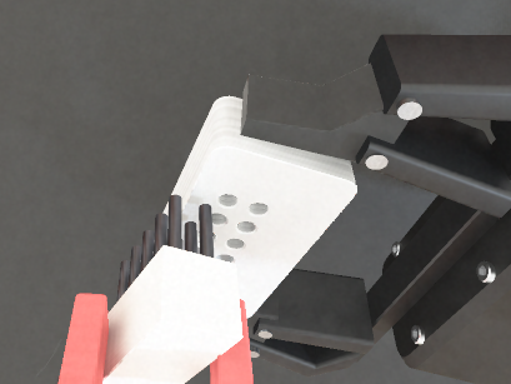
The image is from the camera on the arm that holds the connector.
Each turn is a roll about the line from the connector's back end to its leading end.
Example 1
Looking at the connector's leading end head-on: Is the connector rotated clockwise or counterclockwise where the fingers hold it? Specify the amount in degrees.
Counterclockwise, 23°
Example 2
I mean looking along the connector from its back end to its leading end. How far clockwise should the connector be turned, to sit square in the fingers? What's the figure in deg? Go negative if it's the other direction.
-23
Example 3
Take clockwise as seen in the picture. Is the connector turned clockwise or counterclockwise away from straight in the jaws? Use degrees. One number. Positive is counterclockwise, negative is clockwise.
-23
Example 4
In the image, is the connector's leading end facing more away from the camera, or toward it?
Away
